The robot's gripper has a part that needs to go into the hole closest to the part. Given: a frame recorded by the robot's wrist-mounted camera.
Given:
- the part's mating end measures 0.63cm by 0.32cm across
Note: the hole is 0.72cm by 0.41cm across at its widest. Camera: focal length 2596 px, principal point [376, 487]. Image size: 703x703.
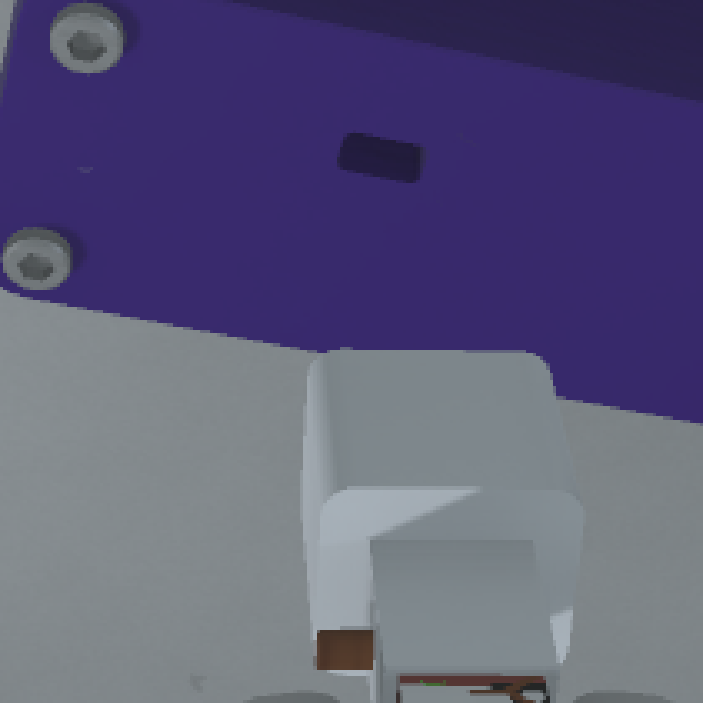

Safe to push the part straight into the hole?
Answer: Not yet. Tilt the part's tail end 4° to the left and 12° away from the viewer, pivoting on its tip. Roll it 11° clockwise, as seen from its tail end. Shift the part 0.19 cm to the left and 0.41 cm away from the viewer. Then slide it straight in.
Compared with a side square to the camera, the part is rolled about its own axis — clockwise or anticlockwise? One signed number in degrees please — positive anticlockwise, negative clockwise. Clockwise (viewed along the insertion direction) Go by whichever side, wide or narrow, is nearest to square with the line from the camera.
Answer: -12
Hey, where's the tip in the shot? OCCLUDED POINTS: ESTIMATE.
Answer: [412, 367]
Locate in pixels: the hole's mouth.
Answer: [382, 158]
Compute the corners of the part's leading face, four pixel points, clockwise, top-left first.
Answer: [370, 348], [457, 349], [453, 387], [368, 385]
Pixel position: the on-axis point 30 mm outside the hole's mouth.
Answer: [387, 412]
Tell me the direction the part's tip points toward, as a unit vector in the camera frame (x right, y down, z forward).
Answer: [-0.07, -0.55, 0.83]
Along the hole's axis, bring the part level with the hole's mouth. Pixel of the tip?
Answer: [405, 117]
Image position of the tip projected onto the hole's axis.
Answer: [387, 408]
